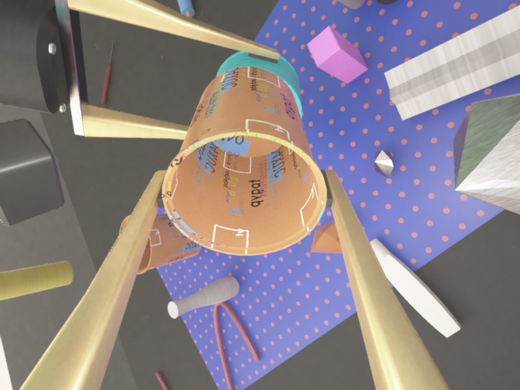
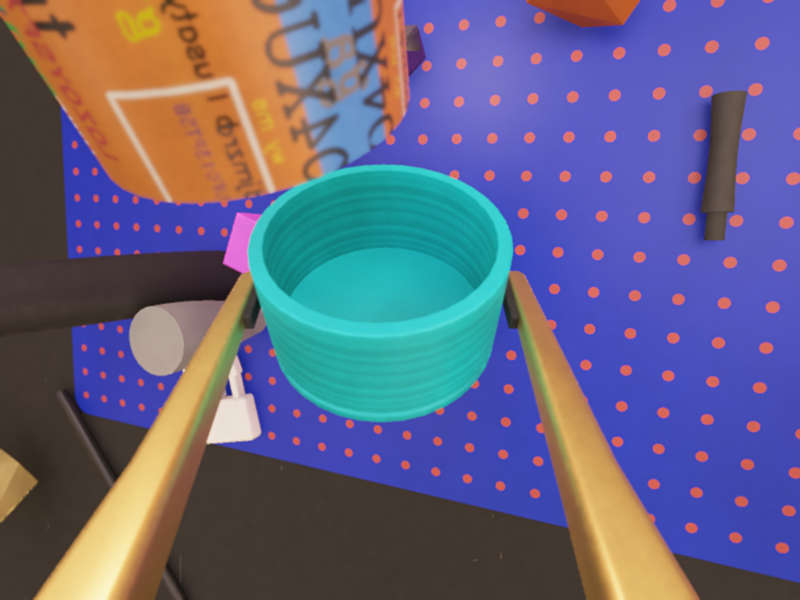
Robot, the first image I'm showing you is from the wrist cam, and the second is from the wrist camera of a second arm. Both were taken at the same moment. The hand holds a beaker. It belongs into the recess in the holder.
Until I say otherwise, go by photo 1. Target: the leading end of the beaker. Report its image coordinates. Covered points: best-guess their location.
(248, 116)

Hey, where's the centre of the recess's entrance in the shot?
(255, 116)

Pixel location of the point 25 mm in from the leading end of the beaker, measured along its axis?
(247, 142)

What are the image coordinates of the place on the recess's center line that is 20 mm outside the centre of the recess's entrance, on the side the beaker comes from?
(253, 136)

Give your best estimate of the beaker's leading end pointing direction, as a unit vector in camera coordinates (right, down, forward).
[-0.01, -0.65, 0.76]

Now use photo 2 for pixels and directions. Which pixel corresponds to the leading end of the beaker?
(259, 113)

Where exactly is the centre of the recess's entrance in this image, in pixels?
(380, 234)

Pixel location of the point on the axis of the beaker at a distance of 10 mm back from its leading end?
(238, 50)

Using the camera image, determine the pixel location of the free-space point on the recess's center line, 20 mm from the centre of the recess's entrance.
(377, 153)

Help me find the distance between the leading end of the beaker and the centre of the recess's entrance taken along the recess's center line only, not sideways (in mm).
31 mm

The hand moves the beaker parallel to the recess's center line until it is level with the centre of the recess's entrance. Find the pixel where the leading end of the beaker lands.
(290, 256)

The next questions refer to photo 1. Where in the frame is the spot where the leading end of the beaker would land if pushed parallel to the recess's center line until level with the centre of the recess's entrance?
(251, 86)

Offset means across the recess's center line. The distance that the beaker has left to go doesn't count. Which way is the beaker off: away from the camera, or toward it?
toward

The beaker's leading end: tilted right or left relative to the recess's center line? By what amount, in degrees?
left, 2°

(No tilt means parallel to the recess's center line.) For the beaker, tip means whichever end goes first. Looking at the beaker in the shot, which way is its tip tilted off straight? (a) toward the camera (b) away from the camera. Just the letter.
b

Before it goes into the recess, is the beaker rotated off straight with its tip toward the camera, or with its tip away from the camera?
It's rotated with its tip away from the camera.

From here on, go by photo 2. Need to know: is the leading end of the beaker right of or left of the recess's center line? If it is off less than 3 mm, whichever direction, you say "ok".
left

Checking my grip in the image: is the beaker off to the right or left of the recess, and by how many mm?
Left, 20 mm
